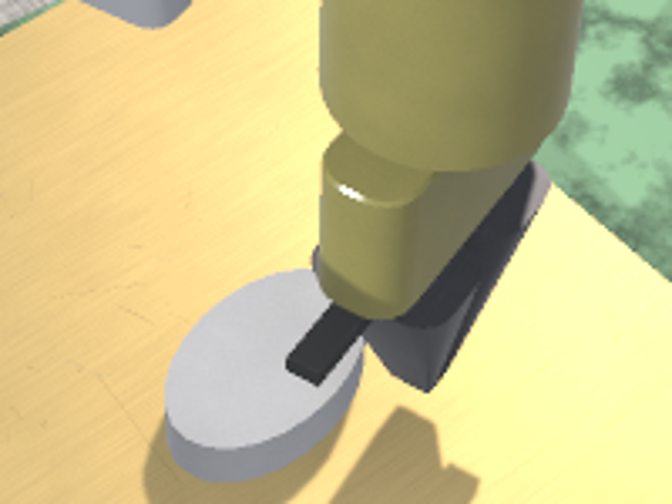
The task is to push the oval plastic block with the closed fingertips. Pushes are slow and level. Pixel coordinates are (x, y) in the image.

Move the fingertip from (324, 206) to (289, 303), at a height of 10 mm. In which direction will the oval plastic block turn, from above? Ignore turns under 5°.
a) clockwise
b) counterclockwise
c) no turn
c
